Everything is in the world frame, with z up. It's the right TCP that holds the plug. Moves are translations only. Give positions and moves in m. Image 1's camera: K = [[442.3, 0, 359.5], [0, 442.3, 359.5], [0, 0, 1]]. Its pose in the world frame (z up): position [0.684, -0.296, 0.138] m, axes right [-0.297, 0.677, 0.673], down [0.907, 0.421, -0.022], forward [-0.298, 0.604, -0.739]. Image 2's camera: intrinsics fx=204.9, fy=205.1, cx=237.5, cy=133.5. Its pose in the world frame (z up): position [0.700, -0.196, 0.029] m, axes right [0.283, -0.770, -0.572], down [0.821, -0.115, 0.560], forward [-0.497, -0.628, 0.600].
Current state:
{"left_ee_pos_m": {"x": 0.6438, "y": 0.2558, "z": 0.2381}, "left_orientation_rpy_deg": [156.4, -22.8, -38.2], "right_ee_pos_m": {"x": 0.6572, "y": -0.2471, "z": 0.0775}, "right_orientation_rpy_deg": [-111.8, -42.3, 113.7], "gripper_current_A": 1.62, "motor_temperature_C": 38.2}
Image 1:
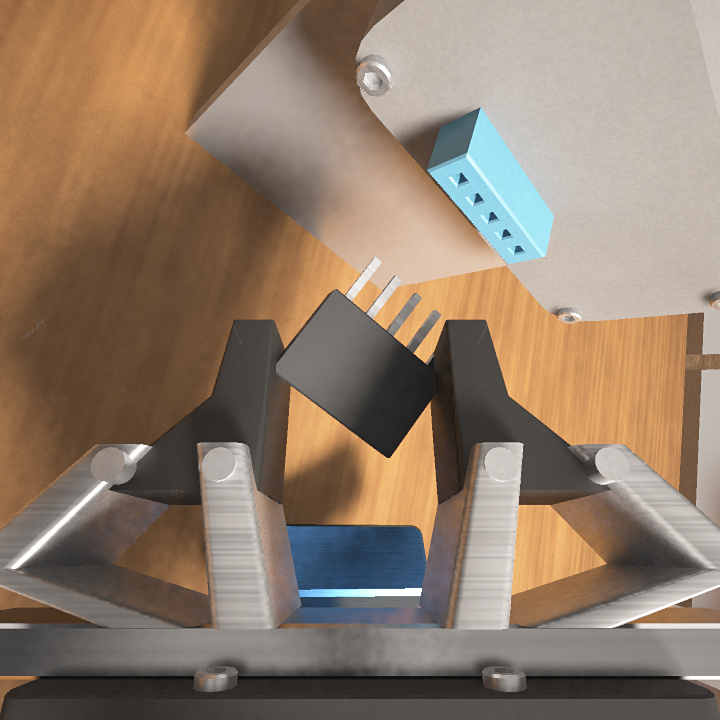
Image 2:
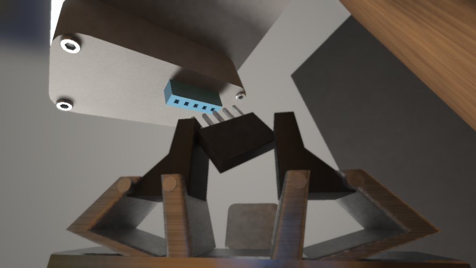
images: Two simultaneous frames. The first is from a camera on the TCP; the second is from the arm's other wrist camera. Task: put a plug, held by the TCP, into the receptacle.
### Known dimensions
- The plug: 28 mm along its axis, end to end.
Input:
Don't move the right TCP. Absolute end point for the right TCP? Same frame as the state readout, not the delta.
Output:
{"x": 0.6572, "y": -0.2471, "z": 0.0775}
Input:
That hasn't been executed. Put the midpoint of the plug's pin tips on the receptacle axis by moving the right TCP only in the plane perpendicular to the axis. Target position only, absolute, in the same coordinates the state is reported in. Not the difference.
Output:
{"x": 0.6572, "y": -0.2473, "z": 0.0897}
